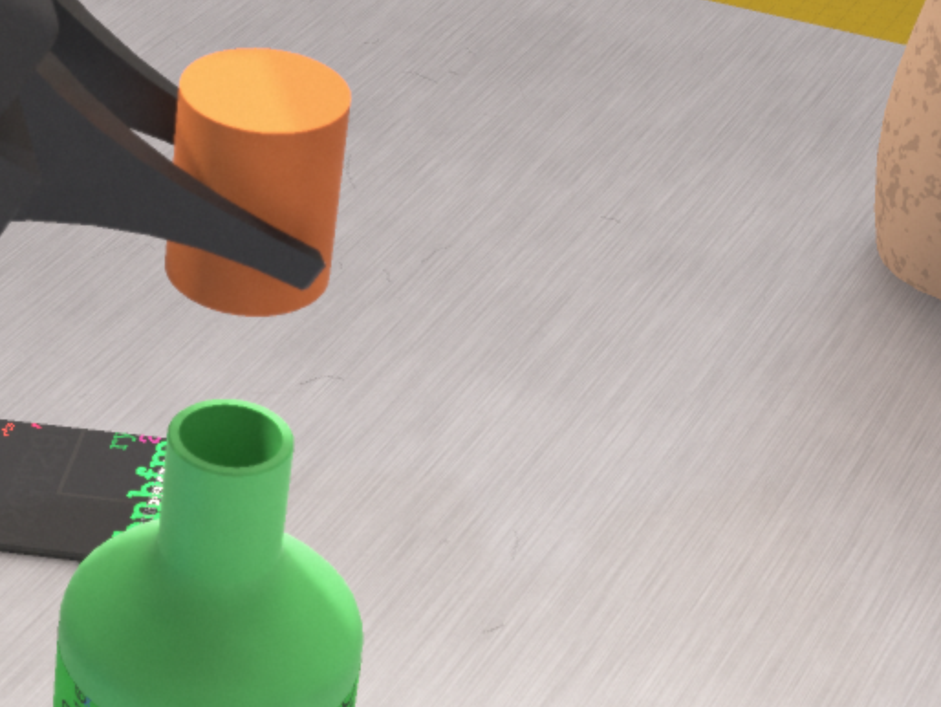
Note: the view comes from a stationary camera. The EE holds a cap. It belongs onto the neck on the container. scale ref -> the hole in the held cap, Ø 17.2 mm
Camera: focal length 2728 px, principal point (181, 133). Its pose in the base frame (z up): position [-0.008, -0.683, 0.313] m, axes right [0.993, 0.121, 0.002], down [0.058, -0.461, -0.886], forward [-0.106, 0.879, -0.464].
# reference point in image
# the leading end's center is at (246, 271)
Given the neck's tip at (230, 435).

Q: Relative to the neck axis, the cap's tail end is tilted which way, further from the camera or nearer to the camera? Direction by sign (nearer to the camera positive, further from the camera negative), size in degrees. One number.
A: -0.2
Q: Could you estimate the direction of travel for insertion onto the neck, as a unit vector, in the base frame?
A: [-0.08, 0.04, -1.00]
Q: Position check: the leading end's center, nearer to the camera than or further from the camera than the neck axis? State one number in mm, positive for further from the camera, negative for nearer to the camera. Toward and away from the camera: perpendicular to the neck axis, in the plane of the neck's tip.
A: 0
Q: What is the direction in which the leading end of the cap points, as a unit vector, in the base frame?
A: [-0.08, 0.04, -1.00]
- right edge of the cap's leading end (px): (329, 280)
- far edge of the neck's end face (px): (234, 398)
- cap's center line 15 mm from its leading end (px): (257, 166)
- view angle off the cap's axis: 57.0°
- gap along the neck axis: 25 mm
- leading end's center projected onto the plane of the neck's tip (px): (230, 435)
